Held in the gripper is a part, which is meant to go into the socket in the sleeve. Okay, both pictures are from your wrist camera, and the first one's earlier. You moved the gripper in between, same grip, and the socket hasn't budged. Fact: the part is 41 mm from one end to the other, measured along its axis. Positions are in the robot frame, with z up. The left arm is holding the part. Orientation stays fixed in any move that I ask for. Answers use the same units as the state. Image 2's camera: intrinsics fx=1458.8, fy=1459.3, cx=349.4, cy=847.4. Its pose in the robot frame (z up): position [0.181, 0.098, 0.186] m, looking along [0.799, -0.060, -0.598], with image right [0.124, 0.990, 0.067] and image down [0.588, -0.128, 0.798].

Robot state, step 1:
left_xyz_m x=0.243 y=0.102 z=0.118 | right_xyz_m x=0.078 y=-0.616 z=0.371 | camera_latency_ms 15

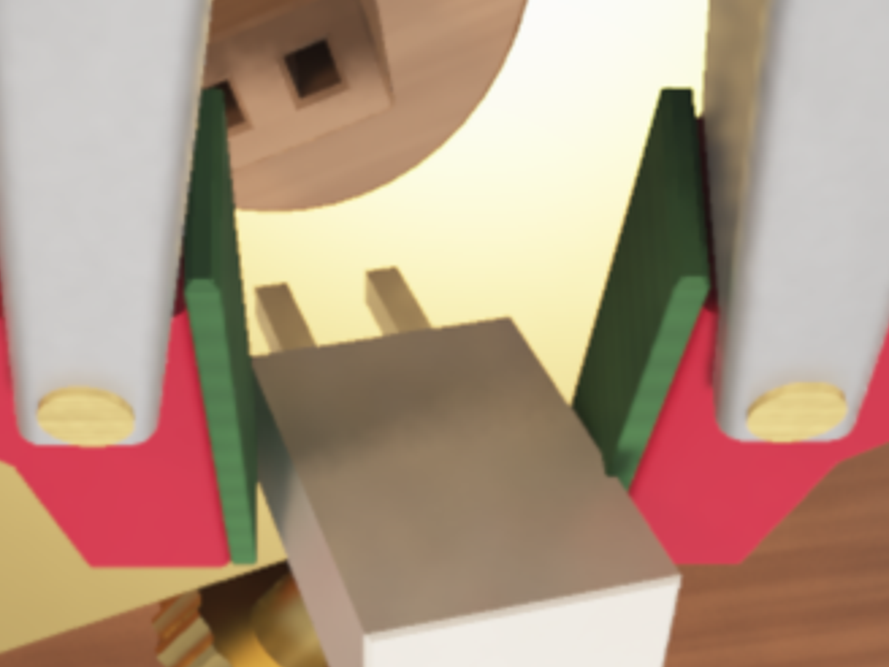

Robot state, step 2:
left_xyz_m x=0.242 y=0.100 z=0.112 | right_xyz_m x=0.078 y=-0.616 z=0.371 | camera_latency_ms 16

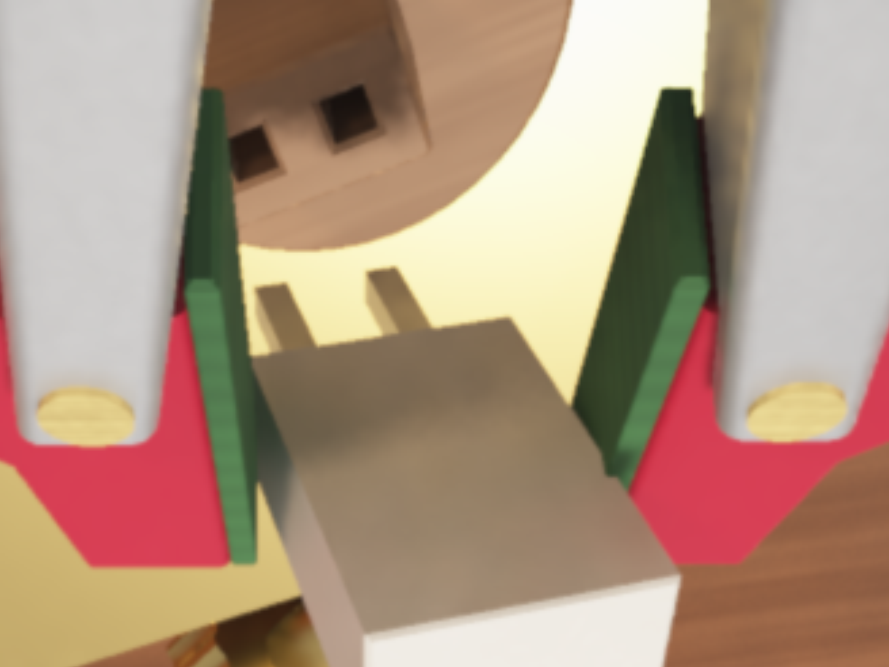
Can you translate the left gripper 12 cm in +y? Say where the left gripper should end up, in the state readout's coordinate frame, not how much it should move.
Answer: x=0.242 y=0.220 z=0.112
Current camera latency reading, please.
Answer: 16 ms
